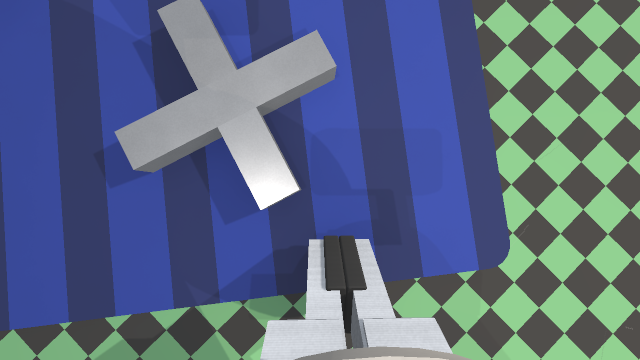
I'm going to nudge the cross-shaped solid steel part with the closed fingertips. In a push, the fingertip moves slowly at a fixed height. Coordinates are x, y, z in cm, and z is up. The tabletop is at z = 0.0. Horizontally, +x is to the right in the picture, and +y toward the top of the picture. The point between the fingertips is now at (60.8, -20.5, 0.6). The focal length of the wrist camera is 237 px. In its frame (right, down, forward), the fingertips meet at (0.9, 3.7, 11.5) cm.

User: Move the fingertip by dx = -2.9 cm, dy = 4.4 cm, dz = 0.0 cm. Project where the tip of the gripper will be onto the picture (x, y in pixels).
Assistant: (278, 165)

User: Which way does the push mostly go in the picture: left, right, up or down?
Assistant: up

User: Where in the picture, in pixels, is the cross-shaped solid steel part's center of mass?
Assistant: (232, 103)

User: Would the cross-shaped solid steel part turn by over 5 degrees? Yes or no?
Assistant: No
